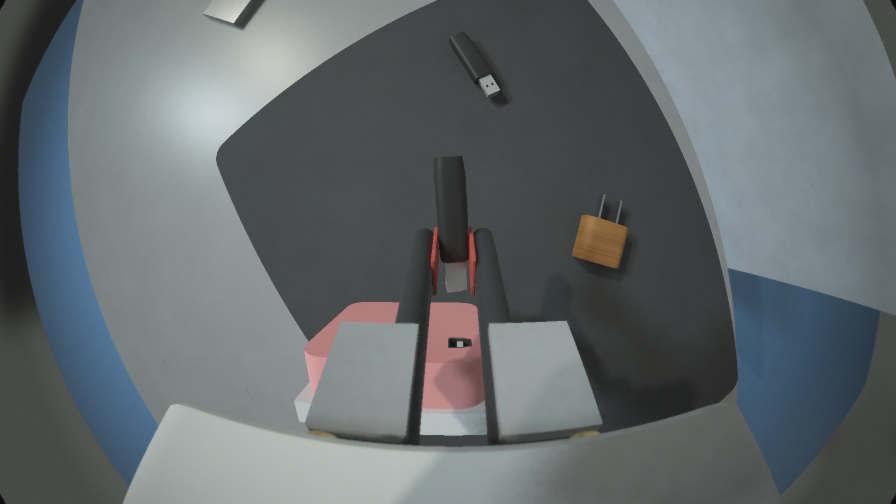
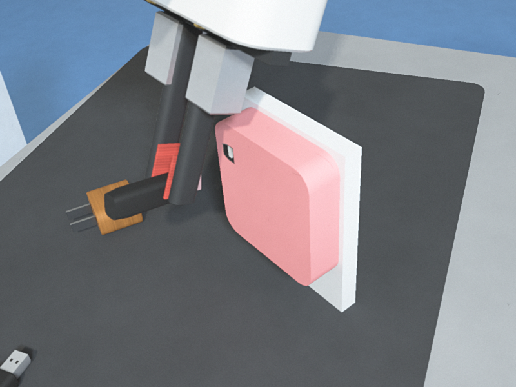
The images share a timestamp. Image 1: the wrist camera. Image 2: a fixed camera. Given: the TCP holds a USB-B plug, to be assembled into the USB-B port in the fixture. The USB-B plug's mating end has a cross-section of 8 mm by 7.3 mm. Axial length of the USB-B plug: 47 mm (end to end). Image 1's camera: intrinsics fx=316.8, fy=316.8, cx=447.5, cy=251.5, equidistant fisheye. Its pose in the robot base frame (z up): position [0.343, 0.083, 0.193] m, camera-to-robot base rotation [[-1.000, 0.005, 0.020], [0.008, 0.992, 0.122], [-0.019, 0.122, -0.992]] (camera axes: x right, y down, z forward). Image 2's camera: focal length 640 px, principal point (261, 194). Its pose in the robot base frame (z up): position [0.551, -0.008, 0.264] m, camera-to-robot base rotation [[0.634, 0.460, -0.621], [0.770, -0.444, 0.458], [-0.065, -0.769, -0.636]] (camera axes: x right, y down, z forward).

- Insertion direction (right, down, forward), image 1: [0.01, 0.99, 0.12]
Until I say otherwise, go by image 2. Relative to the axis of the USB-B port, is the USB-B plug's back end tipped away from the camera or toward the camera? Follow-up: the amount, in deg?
Toward, 11.5°
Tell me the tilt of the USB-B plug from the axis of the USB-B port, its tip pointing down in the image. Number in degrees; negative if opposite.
8.3
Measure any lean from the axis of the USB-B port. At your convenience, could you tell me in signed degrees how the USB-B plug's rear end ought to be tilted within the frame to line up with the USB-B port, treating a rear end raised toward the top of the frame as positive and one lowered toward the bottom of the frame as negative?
-8.3°
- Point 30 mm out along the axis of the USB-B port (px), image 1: (460, 262)
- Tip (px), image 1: (456, 286)
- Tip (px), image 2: (196, 178)
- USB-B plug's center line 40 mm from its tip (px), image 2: (123, 202)
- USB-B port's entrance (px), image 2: (228, 152)
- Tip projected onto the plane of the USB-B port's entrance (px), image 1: (456, 338)
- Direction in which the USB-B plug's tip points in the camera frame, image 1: [0.07, 0.93, 0.35]
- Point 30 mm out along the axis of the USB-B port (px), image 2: (176, 179)
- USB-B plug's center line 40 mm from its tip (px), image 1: (449, 175)
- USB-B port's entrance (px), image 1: (459, 342)
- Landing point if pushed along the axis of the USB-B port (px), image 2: (230, 160)
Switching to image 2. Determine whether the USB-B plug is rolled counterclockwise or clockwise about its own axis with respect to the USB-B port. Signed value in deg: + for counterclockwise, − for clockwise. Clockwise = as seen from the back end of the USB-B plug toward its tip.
5.1
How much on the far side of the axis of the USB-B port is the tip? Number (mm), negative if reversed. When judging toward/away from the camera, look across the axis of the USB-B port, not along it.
2
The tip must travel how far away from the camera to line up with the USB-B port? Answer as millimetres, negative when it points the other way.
-2
